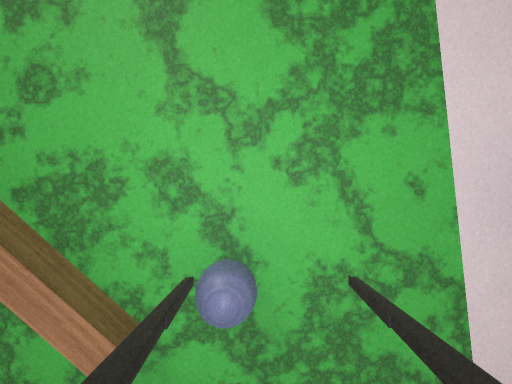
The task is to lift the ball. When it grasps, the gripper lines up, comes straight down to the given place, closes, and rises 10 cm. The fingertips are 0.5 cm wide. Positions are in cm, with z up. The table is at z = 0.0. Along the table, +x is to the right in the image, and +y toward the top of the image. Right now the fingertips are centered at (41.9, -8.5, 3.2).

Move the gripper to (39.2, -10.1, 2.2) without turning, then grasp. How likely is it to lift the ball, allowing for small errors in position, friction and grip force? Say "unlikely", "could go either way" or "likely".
likely
